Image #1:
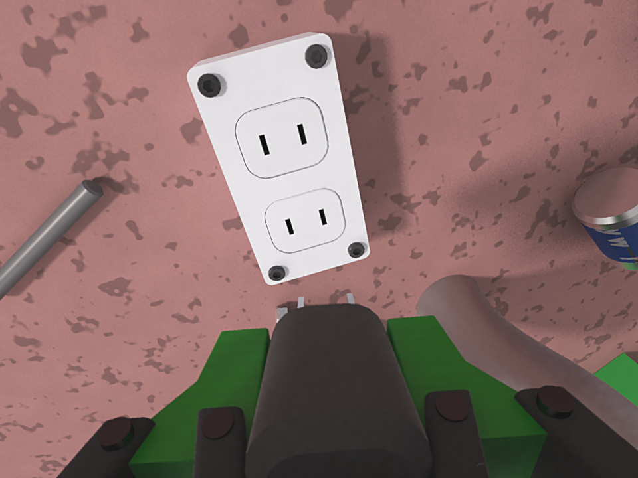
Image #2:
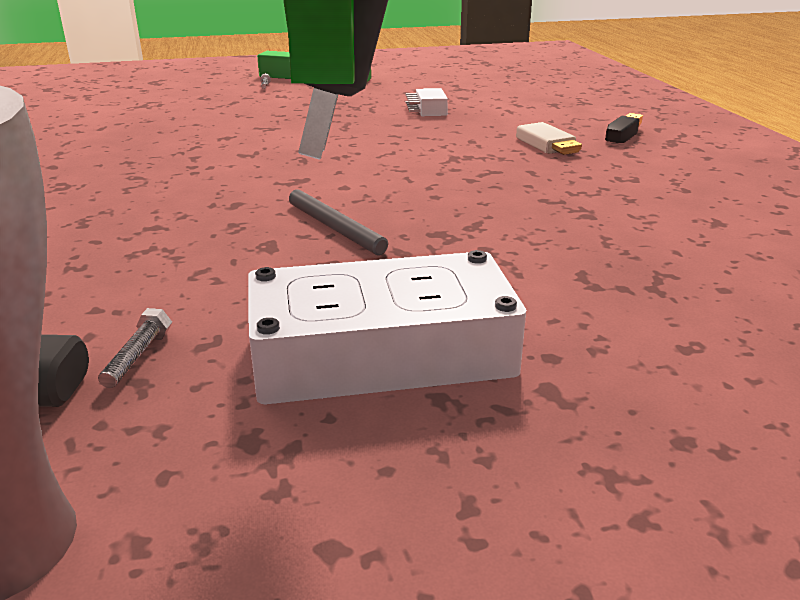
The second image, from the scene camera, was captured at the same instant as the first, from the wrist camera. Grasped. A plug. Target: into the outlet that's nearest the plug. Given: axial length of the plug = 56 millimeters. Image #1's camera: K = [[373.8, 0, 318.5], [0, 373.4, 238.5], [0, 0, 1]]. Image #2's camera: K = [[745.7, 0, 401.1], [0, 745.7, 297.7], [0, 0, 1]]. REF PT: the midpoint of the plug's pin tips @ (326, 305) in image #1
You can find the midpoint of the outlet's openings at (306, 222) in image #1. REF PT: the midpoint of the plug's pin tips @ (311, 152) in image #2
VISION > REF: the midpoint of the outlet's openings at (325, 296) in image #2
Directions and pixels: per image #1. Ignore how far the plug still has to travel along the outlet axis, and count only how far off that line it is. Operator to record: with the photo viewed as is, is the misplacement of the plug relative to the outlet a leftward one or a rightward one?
Leftward

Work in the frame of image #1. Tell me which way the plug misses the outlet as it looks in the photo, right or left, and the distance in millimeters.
Left, 2 millimeters

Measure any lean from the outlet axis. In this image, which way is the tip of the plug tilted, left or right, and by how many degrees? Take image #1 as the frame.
Right, 5 degrees

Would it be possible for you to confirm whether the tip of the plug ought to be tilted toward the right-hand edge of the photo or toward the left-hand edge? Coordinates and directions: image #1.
It ought to be tilted toward the left-hand edge.

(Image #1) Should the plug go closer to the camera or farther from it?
Closer

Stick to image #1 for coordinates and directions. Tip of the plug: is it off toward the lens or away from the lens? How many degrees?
Away from the lens, 18°

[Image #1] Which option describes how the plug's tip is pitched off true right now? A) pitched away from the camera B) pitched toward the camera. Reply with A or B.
A

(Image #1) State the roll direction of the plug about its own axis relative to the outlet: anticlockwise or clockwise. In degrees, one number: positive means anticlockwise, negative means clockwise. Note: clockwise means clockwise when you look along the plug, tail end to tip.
-10

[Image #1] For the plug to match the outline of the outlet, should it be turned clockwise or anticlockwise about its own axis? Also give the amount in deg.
anticlockwise, 10 degrees
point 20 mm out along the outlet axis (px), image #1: (315, 250)
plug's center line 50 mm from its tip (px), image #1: (337, 459)
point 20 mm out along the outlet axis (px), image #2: (322, 237)
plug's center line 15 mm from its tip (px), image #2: (324, 99)
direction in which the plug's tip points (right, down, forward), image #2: [-0.28, 0.90, 0.34]
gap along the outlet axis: 45 mm
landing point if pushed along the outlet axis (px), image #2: (320, 293)
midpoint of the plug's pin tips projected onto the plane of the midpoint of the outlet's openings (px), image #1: (302, 226)

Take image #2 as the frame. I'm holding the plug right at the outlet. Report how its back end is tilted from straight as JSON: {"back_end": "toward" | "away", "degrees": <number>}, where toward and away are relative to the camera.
{"back_end": "away", "degrees": 7}
